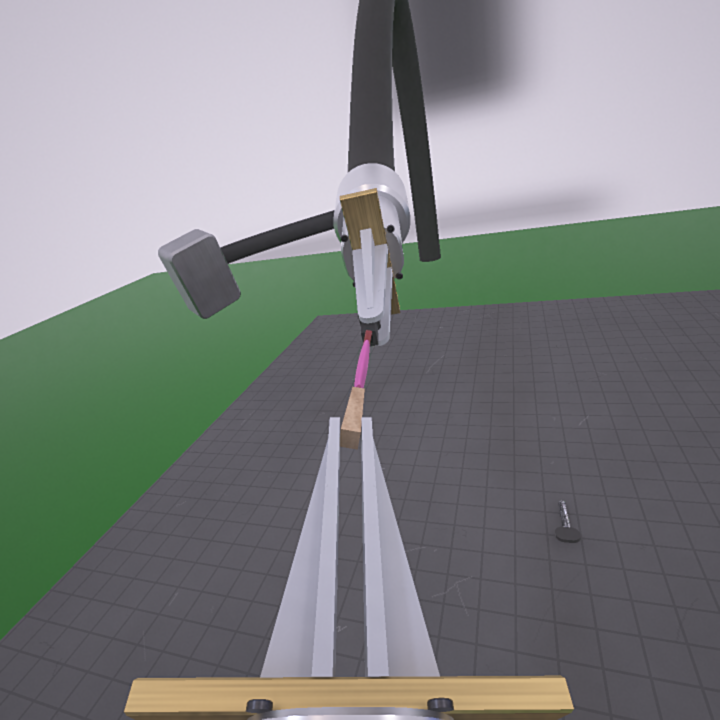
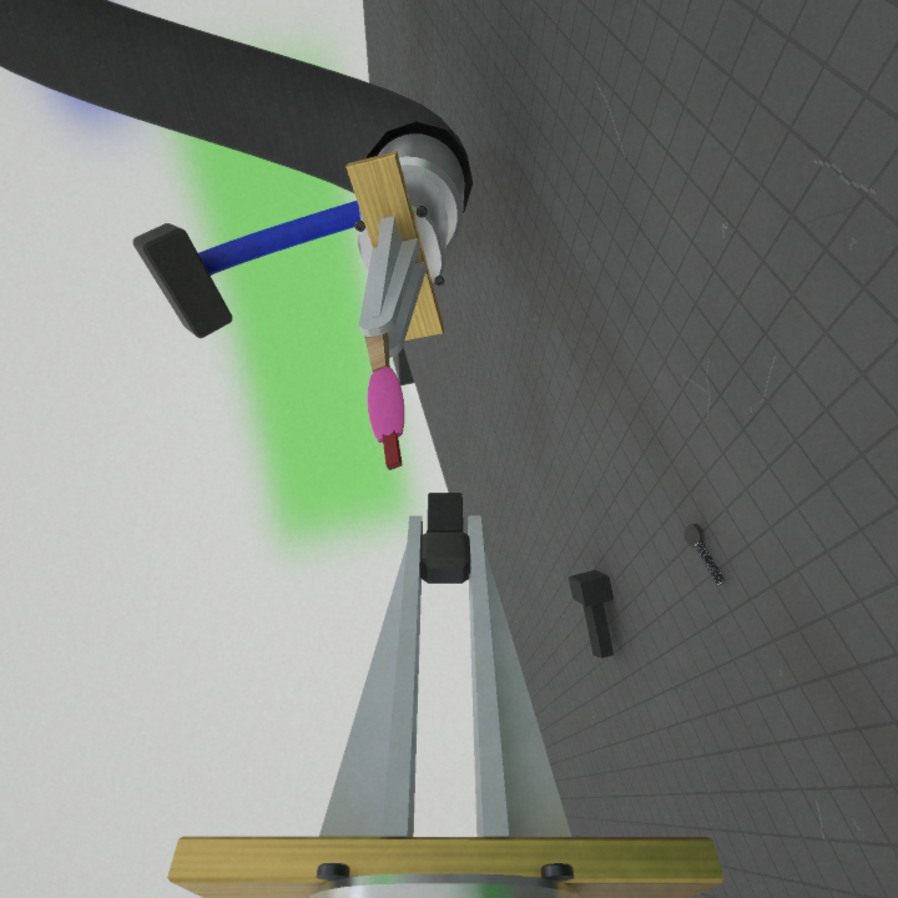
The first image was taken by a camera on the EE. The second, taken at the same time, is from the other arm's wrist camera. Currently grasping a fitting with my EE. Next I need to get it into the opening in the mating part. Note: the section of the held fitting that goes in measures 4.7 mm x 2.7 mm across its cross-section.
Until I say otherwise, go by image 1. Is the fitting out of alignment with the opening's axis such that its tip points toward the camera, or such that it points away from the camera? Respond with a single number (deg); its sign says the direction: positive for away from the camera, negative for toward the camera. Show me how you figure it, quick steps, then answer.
If it were straight, the fitting would be seen about 38° from end-on
It's seen about 30° from end-on
Its tail end leans 38 - 30 = 8° toward the camera, so its tip points away from the camera
=> 8
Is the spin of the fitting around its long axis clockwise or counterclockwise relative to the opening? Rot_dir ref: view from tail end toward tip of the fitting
clockwise
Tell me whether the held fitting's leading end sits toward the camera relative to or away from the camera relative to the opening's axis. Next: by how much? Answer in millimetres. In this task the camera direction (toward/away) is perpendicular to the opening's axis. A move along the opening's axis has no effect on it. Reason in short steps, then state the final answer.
Image 1: tip at [368, 334], opening at [369, 339]
Image 2: tip at [394, 465], opening at [445, 501]
Let g be the gap along the axis, d the offset away from image 1's camera, and s the offset to the right in image 1
s ≈ -0.7 mm
In image 1 it looks -2.1 mm out along the axis: 0.62 g + 0.78 d = -2.1
In image 2 it looks -15.4 mm across the axis (right is positive): 0.98 d + 0.2 s = -15.4
Solving: g = 16.2 mm, d = -15.6 mm
=> toward, 15.6 mm
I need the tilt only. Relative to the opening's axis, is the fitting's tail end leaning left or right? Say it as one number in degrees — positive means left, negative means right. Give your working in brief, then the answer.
Tip at [368, 334]
50 mm back along its center line: [356, 402]
If it were straight, that would be at [368, 417]
The difference has a component of 12.3 px left
At about 2.74 px/mm, that's 12.3 / 2.74 = 4.5 mm
Its tail end leans asin(4.5 / 50) = 5° that way, so its tip points right
=> 5
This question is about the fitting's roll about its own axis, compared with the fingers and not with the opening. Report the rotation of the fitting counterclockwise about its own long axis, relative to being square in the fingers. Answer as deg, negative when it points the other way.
-7
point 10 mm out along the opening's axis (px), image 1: [369, 351]
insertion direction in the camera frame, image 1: [0.02, -0.66, 0.75]
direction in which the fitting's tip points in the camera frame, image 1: [0.11, -0.54, 0.84]
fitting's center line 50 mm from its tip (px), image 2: [380, 363]
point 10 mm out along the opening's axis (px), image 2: [445, 475]
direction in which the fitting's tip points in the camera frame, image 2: [0.16, 0.73, -0.67]
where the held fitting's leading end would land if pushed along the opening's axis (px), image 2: [390, 507]
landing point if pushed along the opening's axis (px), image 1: [368, 313]
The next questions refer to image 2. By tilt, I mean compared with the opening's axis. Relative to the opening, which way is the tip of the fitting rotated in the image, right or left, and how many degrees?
Right, 10 degrees
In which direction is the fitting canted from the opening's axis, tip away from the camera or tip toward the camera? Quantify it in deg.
away, 3°
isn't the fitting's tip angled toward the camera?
no
